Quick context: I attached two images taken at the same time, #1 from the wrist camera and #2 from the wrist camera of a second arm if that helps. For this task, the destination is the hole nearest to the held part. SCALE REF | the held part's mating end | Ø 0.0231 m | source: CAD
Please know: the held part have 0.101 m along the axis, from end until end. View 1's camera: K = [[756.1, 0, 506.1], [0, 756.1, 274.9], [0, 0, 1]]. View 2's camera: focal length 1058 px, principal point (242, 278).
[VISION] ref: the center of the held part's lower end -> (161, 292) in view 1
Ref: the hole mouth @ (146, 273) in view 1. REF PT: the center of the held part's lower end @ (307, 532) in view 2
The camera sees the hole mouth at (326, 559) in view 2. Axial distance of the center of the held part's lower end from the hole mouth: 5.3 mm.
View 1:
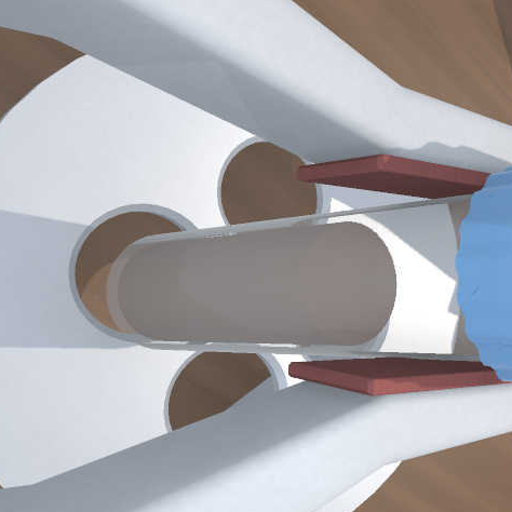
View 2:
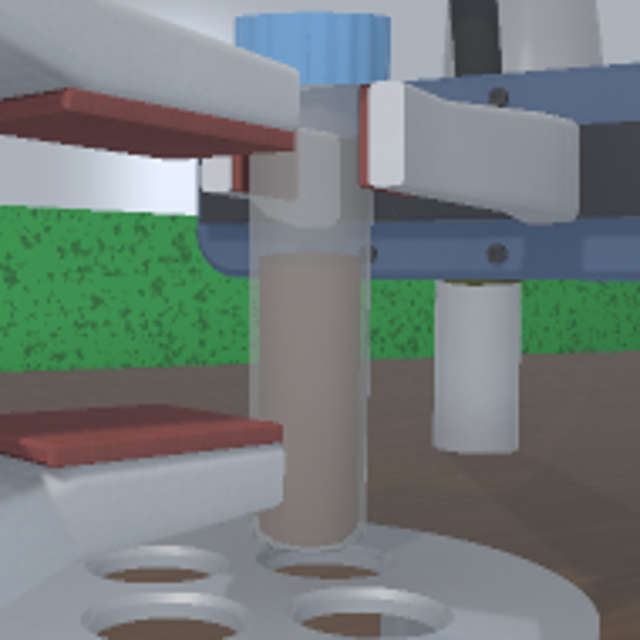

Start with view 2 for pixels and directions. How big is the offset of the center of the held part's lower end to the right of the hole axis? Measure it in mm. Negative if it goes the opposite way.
-4

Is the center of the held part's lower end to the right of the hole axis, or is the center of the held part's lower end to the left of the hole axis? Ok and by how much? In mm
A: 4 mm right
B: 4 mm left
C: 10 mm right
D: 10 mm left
B

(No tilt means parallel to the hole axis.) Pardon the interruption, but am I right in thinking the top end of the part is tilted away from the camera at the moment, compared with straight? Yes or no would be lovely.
No

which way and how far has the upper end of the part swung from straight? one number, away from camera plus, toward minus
-10.4°
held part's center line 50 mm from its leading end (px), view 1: (328, 284)
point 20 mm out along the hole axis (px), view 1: (184, 275)
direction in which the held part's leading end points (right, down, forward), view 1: [-0.81, 0.04, 0.59]
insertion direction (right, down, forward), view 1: [-0.70, -0.03, 0.71]
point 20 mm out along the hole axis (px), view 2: (327, 459)
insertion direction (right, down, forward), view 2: [-0.01, 1.00, -0.01]
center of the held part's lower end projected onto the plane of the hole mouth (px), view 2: (307, 558)
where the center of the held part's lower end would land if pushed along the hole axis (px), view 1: (152, 291)
